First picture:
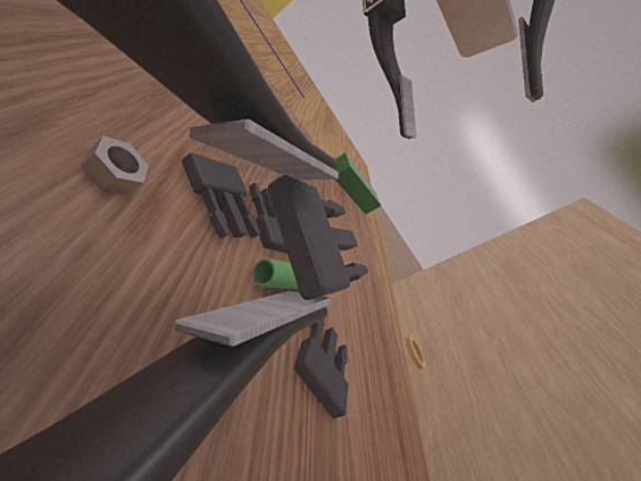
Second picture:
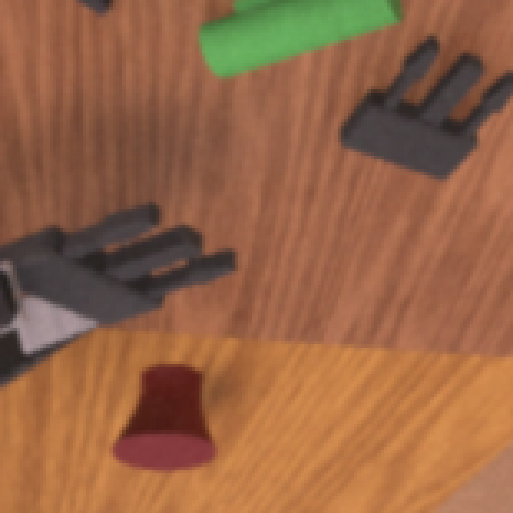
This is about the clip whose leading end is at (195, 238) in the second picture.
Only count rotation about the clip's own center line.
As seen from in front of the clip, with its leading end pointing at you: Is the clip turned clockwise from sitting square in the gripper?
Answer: yes
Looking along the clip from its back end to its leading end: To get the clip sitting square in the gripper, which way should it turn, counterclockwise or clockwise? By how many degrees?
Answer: clockwise, 25.9 degrees
